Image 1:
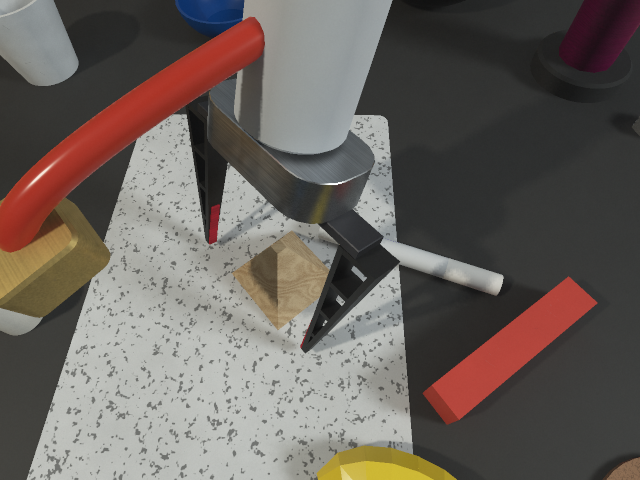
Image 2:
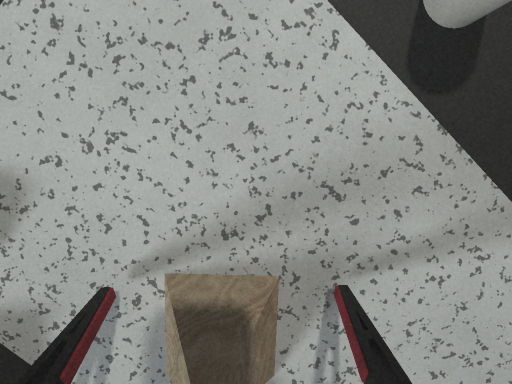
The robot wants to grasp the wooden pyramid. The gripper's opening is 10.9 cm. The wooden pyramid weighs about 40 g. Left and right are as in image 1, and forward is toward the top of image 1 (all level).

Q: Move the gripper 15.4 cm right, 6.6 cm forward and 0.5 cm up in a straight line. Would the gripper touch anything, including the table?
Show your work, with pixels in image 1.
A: Path of the gripper's tip: (255, 290) to (451, 210)
Height above the table: 0.8 cm to 1.3 cm
After 11.8 cm, a finger hits the marker at (454, 277).
Answer: Yes.
